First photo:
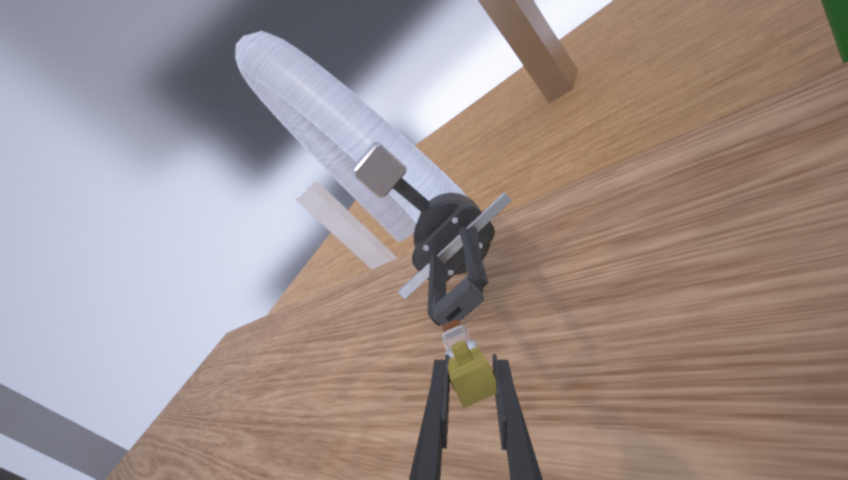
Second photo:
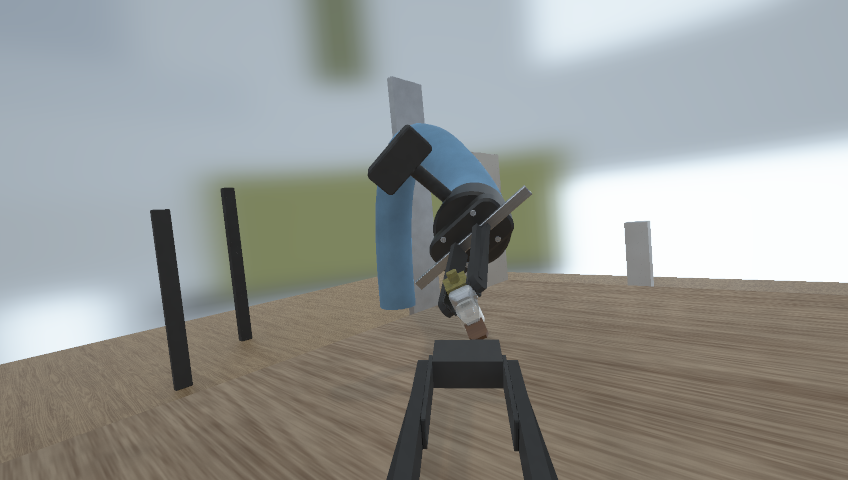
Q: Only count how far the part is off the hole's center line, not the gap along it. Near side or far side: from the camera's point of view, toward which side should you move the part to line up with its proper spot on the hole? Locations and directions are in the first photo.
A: Near side
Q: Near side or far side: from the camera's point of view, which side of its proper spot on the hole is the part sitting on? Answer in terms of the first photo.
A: Far side
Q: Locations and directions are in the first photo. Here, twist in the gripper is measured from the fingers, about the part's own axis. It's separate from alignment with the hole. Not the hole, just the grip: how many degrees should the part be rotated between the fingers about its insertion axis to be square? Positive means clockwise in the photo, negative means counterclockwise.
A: 21°
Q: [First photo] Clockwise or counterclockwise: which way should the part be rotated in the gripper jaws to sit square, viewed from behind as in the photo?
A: Clockwise
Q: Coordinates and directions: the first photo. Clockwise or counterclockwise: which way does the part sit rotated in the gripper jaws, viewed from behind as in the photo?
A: Counterclockwise
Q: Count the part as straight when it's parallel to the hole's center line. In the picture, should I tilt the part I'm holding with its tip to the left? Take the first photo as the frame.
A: No
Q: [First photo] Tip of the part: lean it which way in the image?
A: Right
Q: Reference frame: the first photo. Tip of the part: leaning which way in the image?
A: Left
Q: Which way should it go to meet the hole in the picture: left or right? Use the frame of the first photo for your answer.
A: Right
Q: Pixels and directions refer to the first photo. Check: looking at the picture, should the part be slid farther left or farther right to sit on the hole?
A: Farther right
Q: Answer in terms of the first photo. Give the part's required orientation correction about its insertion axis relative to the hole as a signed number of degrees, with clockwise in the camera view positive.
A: -21°
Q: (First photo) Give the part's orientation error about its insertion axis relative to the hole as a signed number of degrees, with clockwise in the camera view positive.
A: 21°
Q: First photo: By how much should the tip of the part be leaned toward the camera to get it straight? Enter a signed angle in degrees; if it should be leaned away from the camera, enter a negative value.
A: 7°
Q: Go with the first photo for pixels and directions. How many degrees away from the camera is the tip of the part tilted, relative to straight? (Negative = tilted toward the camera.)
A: 7°
